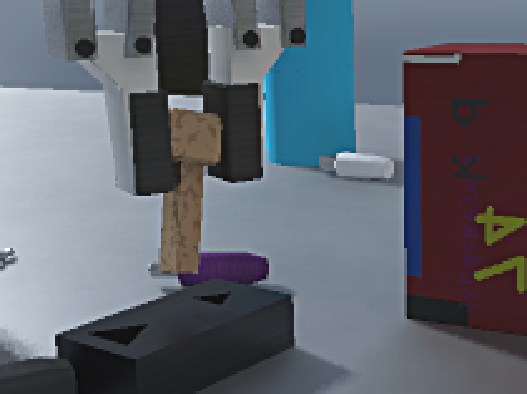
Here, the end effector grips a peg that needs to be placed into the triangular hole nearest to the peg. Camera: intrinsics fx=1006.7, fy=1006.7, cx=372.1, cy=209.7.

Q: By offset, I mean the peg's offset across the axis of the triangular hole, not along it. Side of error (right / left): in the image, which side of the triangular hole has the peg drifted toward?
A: Left
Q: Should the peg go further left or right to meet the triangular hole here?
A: right
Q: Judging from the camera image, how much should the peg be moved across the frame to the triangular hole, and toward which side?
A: 9.9 mm toward the right
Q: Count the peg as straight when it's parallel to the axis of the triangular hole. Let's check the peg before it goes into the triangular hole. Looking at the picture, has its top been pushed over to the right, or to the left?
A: Right
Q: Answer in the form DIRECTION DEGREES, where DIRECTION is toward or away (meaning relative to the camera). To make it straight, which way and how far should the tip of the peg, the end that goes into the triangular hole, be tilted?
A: away 17
